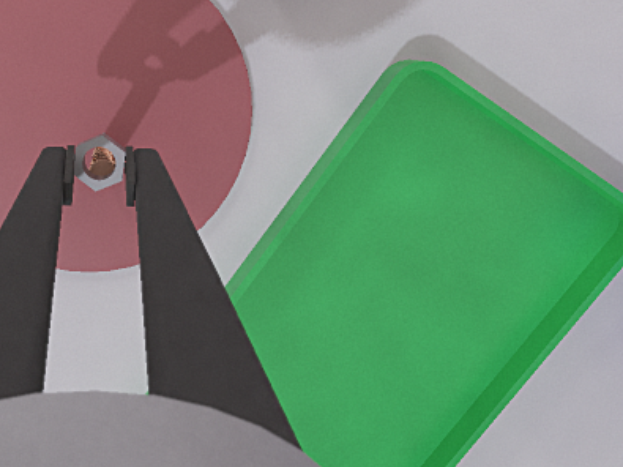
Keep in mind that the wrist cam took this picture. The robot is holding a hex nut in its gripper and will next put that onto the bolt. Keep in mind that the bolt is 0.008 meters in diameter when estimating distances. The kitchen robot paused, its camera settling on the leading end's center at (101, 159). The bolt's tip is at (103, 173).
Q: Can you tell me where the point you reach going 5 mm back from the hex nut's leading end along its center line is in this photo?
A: (99, 162)

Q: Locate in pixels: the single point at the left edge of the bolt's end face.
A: (88, 173)

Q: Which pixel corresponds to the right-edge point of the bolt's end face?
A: (117, 173)

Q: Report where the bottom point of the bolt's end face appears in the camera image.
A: (103, 187)

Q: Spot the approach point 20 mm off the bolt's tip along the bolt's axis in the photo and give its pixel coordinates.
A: (100, 189)

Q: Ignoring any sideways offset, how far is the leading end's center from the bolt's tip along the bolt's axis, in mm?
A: Hard to tell when looking along the axis: about 0 to 16 mm. A look from the side would help.

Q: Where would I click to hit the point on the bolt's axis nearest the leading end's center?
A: (102, 174)

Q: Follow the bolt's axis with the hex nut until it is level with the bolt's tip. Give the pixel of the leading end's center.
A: (101, 158)

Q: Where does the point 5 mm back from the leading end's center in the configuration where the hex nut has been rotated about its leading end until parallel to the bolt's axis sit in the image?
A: (100, 162)

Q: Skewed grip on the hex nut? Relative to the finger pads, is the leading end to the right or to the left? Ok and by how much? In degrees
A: right, 4 degrees

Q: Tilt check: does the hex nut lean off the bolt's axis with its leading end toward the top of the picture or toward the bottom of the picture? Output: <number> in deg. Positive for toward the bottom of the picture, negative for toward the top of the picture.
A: 1

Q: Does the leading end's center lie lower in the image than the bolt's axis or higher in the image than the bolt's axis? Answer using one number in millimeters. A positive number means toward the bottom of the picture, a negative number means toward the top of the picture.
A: -4.2

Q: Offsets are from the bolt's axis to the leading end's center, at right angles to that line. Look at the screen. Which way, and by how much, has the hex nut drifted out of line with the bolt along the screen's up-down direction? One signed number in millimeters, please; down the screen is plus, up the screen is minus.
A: -4.2 mm
